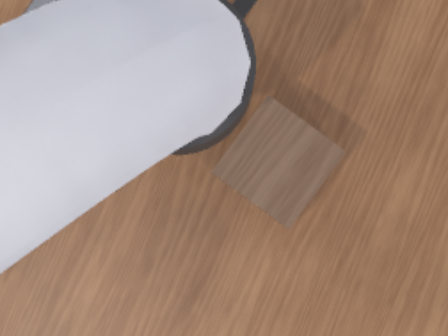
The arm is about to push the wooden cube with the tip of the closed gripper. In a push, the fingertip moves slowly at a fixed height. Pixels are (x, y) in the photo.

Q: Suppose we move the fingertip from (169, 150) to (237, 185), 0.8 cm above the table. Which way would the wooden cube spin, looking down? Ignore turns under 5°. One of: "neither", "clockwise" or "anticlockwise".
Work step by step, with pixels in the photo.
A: In the photo, it goes mostly right.
The center of mass is at (277, 163).
The push's line passes below the center of mass.
Pushing right, below the center of mass, turns it counterclockwise.
Answer: anticlockwise
